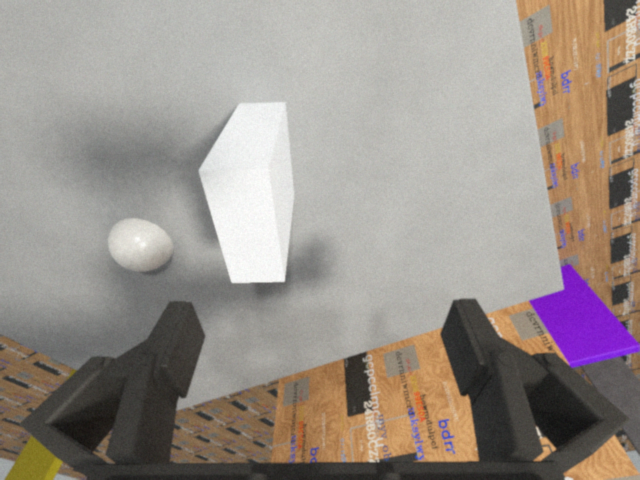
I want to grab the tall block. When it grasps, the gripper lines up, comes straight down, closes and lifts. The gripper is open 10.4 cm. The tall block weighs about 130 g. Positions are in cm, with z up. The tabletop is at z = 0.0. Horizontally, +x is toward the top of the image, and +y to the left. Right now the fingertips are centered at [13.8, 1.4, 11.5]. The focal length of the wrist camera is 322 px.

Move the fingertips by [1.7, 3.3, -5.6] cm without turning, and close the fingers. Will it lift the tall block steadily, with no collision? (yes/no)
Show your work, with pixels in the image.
Open fingertips: [159, 211] and [358, 209]
Their height above the table: 5.9 cm
Way in: clear.
The fingers overlap it by 2.5 cm from their tips.
Width at the pads: 2.7 cm
Once gripped, the pads press on it head-on.
Weight: about 130 g
Center of mass: [260, 186], 0.5 cm horizontally from the middle of where it's gripped
The pads can hold that.
Answer: yes
